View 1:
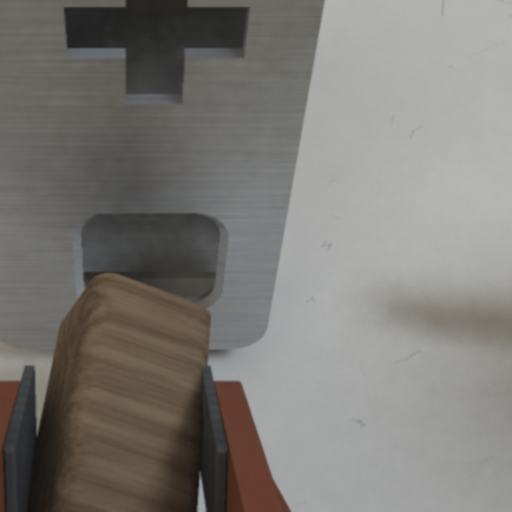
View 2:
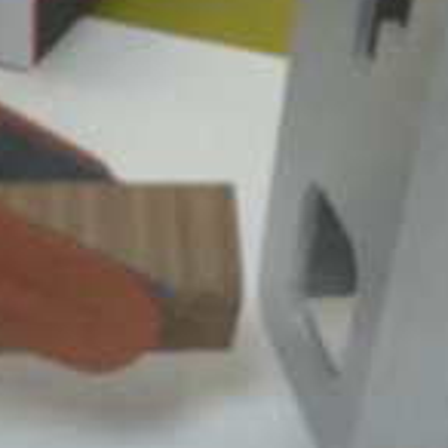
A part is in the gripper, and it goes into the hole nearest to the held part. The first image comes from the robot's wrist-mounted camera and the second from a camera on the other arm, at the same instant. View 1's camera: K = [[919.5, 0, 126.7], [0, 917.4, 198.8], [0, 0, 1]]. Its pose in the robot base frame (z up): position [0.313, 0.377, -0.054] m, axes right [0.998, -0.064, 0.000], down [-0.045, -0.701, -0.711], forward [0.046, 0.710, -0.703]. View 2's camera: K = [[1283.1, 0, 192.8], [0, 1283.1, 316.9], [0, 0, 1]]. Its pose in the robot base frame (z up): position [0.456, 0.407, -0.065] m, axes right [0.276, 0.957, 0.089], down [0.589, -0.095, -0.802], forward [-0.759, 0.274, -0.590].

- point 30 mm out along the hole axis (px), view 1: (153, 432)
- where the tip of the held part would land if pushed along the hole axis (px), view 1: (133, 259)
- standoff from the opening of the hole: 12 mm
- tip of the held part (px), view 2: (231, 268)
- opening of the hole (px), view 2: (321, 283)
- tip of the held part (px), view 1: (133, 321)
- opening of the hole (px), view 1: (149, 265)
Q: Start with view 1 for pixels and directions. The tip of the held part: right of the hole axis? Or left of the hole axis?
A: left
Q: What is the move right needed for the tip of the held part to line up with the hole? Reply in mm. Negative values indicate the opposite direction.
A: 3
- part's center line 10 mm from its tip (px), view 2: (159, 268)
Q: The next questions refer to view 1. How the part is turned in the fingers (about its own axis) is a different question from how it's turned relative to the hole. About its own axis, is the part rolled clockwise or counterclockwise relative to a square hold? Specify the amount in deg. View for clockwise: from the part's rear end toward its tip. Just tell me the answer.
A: 24° clockwise
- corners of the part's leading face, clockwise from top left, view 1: (100, 266), (219, 310), (163, 370), (53, 332)
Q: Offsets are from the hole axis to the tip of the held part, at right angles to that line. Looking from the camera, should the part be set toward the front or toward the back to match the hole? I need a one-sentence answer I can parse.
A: It should be set toward the back.
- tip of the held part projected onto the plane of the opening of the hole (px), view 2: (317, 263)
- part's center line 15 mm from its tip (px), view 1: (121, 410)
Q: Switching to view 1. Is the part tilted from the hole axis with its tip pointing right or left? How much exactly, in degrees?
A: 7° right
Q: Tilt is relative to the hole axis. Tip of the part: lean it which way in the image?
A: Left
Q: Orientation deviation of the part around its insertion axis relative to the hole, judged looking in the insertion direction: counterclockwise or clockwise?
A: clockwise
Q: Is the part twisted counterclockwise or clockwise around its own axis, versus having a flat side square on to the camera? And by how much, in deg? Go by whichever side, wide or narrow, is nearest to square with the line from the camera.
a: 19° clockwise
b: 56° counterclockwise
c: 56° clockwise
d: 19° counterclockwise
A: a
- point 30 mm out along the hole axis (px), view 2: (107, 295)
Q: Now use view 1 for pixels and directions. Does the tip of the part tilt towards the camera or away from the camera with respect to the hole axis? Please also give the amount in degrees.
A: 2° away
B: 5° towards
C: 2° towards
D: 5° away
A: C
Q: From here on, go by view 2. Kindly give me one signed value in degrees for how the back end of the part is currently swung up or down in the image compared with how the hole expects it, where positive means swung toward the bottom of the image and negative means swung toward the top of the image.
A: -2°
